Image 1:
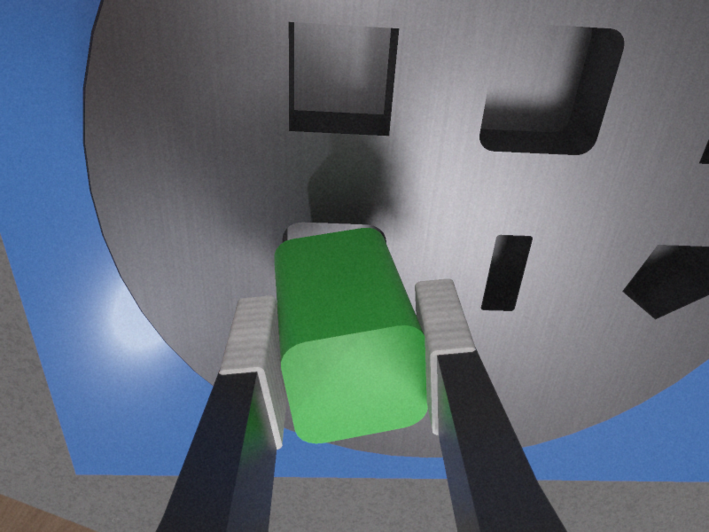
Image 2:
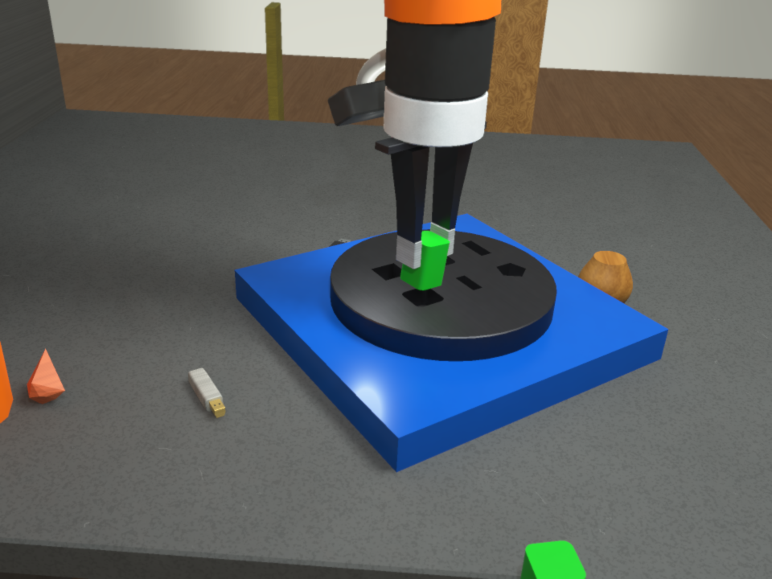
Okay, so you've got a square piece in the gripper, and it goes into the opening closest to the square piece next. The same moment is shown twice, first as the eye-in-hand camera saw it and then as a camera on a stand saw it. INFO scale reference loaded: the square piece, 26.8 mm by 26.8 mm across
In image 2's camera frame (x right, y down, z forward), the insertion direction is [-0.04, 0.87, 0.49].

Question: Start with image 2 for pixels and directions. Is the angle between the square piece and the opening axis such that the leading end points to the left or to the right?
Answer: Left

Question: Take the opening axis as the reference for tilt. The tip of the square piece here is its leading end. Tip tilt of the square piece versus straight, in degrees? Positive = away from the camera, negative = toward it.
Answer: -4°

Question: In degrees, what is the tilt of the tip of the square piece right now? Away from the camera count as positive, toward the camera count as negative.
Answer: -4°

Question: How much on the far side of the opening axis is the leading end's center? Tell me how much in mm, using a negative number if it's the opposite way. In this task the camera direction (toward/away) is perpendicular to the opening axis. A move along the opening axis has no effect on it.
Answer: 3.3

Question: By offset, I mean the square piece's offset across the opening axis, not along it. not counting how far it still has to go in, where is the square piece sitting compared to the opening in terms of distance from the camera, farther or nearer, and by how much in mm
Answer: farther, 3.3 mm

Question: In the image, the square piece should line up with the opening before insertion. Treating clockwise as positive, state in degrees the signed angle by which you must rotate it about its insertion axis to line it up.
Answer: +9°

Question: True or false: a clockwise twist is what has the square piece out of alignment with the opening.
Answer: False

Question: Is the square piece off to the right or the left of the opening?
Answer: It's off to the left.
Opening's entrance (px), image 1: [333, 268]
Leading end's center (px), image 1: [334, 280]
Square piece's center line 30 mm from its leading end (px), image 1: [352, 362]
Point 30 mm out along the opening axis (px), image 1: [332, 339]
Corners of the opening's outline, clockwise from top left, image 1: [281, 221], [388, 225], [379, 311], [283, 308]
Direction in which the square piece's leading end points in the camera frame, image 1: [-0.16, -0.53, 0.84]
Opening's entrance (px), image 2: [422, 296]
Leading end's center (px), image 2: [420, 281]
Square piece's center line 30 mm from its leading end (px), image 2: [427, 246]
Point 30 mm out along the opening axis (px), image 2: [425, 263]
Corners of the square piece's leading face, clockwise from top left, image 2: [397, 277], [421, 271], [444, 284], [420, 291]
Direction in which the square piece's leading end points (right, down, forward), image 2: [-0.15, 0.89, 0.42]
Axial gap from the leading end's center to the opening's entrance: 12.2 mm
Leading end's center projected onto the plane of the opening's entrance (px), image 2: [419, 294]
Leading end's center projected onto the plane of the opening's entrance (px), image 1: [334, 255]
